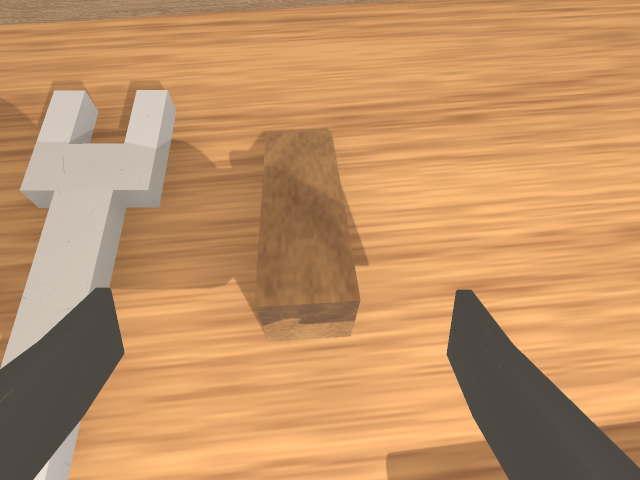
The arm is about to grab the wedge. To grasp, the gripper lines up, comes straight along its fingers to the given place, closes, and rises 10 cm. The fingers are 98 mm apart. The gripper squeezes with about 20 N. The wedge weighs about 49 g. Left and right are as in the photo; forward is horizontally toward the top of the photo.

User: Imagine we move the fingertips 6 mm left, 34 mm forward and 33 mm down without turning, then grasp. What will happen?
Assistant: It's held firmly, and lifts cleanly.
